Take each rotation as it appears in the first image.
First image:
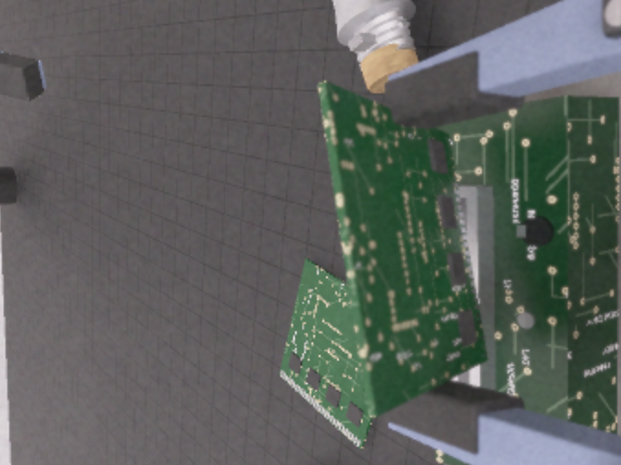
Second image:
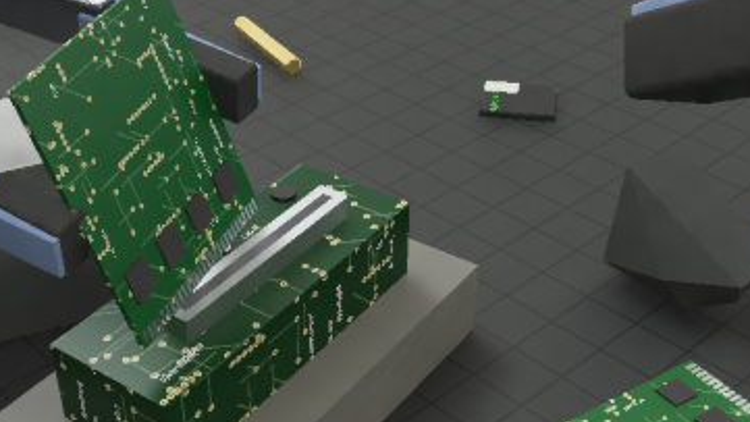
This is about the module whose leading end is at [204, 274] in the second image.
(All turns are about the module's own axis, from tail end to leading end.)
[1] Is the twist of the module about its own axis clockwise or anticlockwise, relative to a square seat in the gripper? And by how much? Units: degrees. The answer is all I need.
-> anticlockwise, 9 degrees

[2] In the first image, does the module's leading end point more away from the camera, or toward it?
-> away
